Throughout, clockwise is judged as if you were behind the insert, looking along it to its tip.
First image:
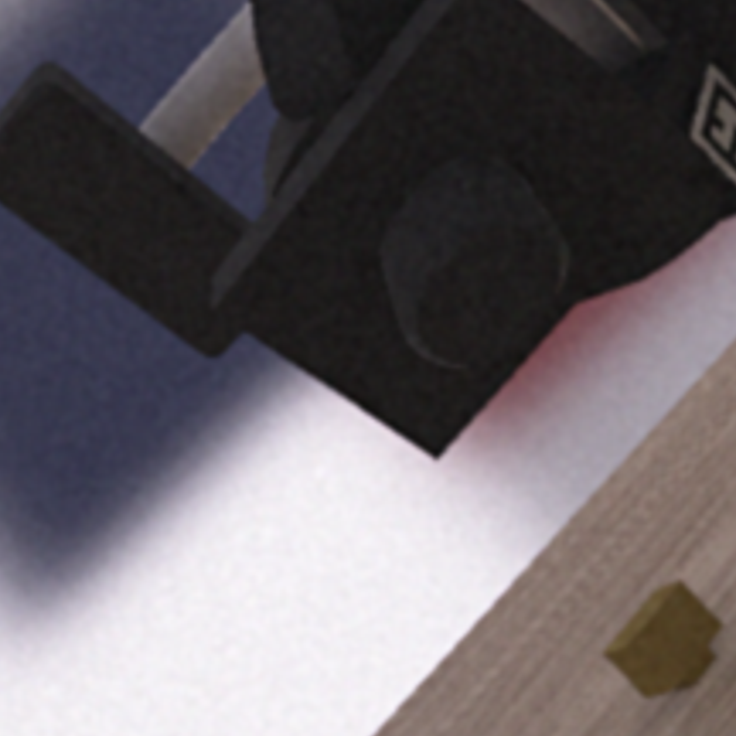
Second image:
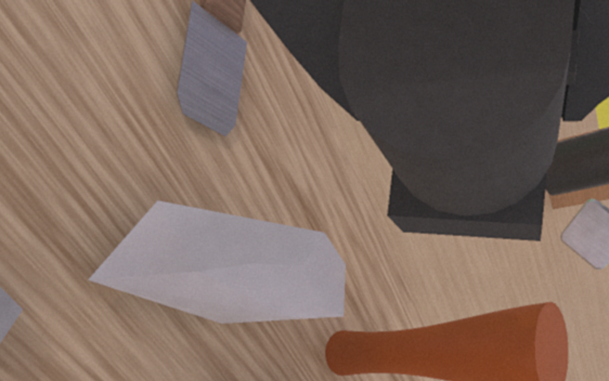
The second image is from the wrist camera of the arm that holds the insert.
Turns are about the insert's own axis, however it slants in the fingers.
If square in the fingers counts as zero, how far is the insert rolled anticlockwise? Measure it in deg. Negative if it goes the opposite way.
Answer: -5
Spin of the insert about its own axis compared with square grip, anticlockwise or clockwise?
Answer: clockwise
